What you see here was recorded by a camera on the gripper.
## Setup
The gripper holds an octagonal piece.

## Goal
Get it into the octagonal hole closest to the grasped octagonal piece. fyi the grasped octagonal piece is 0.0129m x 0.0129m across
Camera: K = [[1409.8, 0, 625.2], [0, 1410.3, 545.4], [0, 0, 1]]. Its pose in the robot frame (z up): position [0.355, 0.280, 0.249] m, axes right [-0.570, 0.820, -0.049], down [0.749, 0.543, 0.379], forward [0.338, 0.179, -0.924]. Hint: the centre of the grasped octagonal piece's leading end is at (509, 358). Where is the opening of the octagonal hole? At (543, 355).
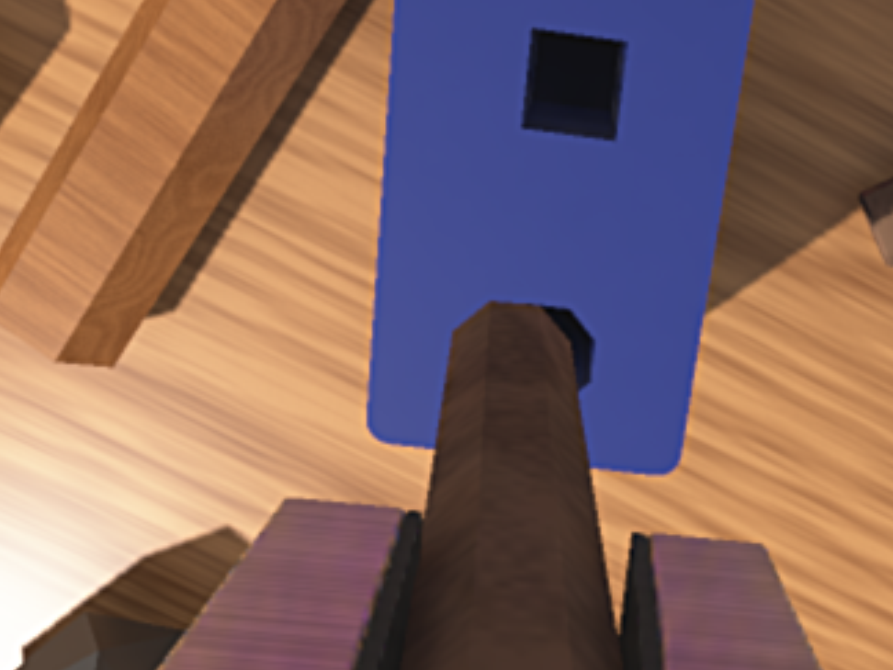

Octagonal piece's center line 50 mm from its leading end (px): (509, 523)
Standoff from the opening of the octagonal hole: 32.0 mm
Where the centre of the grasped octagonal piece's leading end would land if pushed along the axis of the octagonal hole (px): (521, 294)
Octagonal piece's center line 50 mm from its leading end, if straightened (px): (477, 528)
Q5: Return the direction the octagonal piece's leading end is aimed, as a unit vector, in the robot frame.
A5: [0.07, -0.10, -0.99]
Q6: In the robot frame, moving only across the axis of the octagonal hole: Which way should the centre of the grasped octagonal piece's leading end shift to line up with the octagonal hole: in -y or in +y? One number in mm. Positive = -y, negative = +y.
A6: -6.9
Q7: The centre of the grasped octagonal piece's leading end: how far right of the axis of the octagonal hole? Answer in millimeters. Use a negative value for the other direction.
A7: -2.6
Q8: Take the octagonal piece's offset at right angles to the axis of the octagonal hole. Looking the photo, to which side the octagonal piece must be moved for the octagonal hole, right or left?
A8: Right
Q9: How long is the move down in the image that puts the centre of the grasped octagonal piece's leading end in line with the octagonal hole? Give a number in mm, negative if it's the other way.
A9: +8.4
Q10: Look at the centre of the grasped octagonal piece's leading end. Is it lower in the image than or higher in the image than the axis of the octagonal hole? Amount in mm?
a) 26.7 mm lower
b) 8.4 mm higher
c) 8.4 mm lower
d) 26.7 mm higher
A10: b
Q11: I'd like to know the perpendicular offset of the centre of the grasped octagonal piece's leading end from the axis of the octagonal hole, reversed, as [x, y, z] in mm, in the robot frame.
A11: [5.4, 6.9, -0.3]
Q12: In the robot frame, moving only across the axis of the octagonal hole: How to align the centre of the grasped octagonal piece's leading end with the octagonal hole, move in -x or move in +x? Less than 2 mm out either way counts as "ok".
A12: +x
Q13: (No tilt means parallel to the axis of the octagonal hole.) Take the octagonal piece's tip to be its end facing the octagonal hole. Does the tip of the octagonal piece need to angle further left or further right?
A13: Further right
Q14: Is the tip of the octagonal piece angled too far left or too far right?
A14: Too far left
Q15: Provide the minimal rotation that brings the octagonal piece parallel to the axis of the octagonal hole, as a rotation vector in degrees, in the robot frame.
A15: [2, 2, 0]
